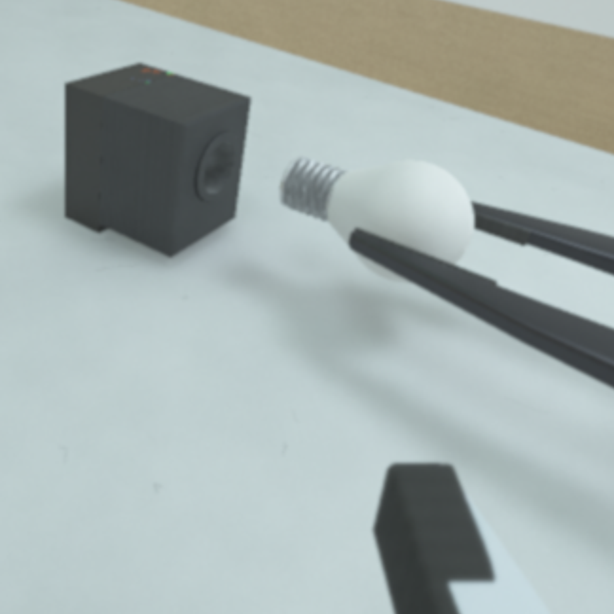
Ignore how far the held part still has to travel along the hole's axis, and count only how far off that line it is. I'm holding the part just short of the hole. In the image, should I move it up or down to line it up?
down
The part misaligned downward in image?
No
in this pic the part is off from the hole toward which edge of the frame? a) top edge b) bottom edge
a
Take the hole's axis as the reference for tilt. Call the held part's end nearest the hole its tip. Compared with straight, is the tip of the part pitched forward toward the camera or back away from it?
The tip is pitched back away from the camera.
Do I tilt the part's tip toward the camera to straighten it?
Yes.
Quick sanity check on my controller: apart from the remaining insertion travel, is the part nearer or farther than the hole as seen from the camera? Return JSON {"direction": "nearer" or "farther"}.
{"direction": "nearer"}
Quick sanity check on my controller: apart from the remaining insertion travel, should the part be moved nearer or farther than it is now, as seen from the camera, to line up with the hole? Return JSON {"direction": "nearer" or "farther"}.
{"direction": "farther"}
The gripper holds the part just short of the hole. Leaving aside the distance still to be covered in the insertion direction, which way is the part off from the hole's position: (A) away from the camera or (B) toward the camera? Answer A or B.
B
